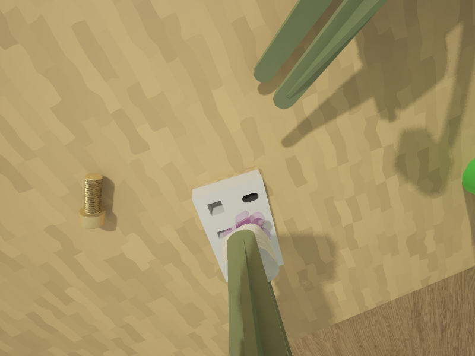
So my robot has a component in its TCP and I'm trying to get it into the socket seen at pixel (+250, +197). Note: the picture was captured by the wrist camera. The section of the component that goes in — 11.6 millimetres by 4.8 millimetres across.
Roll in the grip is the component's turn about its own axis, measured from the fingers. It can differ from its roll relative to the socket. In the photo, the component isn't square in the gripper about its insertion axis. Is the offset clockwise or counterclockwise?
Counterclockwise
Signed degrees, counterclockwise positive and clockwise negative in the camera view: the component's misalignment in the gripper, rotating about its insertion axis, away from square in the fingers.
17°
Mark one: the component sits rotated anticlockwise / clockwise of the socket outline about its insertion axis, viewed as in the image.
anticlockwise
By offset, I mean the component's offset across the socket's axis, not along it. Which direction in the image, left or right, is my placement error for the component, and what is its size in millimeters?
Left, 11 mm
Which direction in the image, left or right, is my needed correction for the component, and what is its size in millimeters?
Right, 11 mm
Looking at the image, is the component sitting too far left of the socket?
Yes
